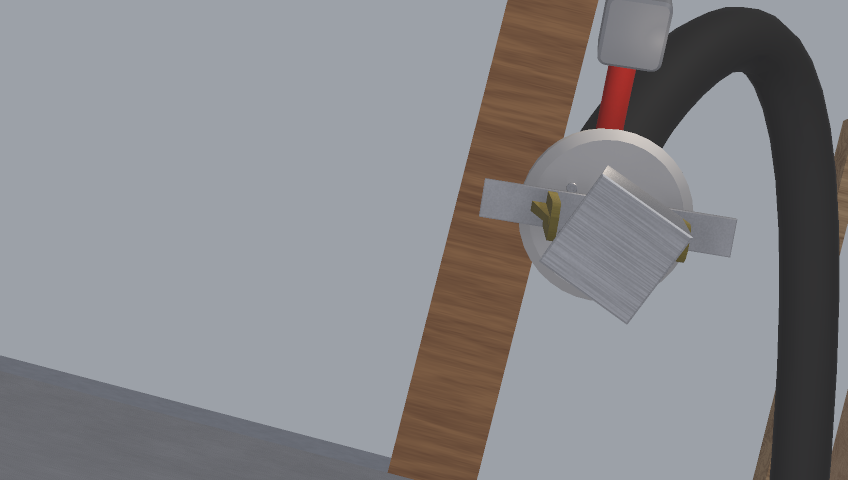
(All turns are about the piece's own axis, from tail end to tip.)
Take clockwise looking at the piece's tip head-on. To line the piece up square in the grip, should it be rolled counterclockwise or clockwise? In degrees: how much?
Counterclockwise, 26°
